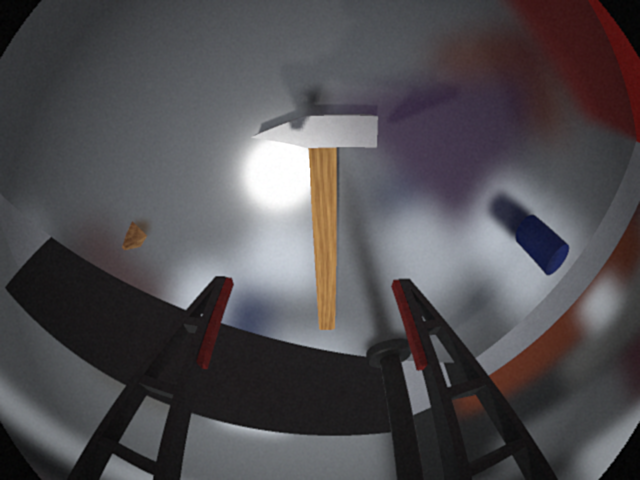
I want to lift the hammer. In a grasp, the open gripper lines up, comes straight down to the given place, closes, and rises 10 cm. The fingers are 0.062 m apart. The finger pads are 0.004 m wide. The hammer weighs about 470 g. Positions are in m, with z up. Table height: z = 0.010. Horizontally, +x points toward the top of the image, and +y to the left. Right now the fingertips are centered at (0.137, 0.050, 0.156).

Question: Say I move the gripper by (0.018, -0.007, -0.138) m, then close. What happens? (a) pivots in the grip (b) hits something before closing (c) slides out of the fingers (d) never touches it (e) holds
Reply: e
